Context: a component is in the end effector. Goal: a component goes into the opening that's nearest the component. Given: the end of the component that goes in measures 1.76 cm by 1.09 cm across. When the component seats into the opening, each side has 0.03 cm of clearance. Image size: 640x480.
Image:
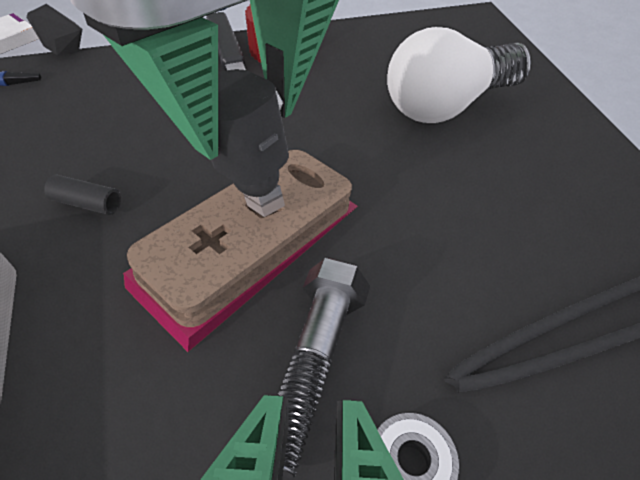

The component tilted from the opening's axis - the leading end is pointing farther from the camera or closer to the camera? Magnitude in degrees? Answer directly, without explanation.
Farther, 2 degrees

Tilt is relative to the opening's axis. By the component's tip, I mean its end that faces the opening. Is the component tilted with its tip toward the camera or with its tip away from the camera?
It's tilted 2° with its tip away from the camera.

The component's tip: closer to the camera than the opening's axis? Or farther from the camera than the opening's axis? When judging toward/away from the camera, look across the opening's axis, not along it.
Closer

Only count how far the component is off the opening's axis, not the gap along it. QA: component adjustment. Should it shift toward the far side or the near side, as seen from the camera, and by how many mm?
Far side, 6.1 mm
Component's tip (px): [264, 205]
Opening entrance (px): [261, 205]
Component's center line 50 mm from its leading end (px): [239, 119]
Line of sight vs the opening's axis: 46 degrees
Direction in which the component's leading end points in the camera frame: [0.10, 0.63, 0.77]
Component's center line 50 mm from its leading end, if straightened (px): [261, 115]
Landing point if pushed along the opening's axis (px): [264, 213]
